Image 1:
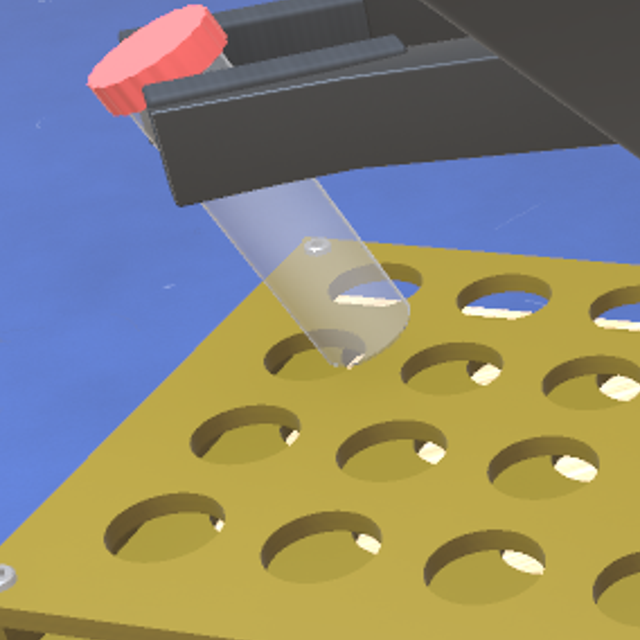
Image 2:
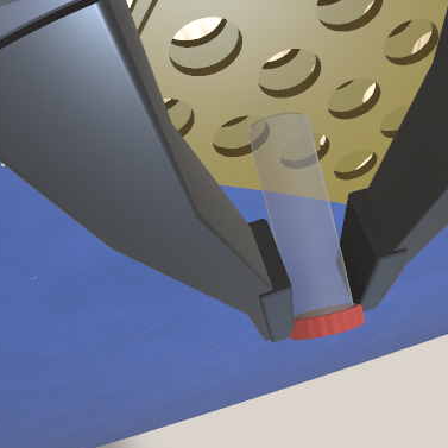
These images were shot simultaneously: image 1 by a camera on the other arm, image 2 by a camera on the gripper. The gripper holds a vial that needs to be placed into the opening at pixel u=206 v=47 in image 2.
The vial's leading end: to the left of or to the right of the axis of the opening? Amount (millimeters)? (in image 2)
8.8 mm right

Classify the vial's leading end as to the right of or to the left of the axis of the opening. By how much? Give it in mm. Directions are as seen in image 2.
8.8 mm right

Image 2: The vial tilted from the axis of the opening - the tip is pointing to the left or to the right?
Right

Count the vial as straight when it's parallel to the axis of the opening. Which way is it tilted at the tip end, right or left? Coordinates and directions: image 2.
right

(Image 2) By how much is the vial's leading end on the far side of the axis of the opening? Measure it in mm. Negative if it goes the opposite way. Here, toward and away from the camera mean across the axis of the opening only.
32.4

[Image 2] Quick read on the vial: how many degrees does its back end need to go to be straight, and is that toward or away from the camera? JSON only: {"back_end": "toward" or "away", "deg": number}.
{"back_end": "toward", "deg": 22}

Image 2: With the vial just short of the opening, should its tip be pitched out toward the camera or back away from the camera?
Back away from the camera
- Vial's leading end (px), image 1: (371, 336)
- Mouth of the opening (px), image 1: (504, 296)
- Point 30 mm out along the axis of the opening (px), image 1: (485, 159)
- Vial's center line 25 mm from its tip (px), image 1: (291, 233)
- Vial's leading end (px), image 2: (277, 123)
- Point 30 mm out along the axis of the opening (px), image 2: (236, 119)
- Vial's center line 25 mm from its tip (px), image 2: (296, 199)
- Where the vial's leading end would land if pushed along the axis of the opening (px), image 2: (270, 109)
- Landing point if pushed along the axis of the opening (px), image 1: (377, 367)

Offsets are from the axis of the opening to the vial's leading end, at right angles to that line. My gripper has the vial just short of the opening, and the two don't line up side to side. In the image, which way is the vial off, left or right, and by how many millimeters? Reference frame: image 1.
Left, 26.3 mm
